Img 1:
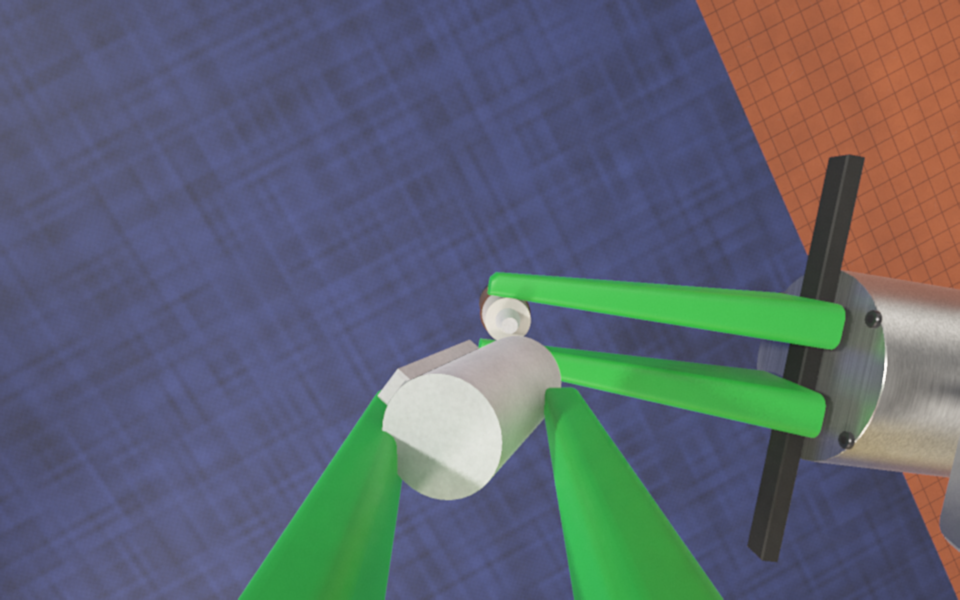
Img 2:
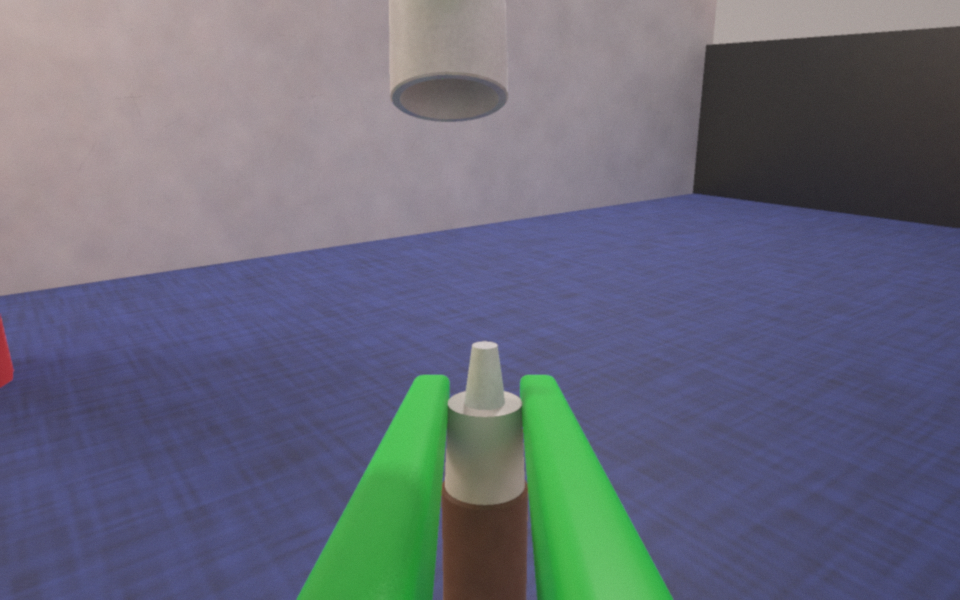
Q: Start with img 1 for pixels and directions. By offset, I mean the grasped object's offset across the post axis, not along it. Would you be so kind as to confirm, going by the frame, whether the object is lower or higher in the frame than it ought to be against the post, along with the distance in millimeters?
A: Lower, 5 mm

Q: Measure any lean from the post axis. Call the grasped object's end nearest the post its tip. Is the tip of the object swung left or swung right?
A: It's swung right.

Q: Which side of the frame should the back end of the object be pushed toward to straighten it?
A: Right

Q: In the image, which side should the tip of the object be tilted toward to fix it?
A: Left
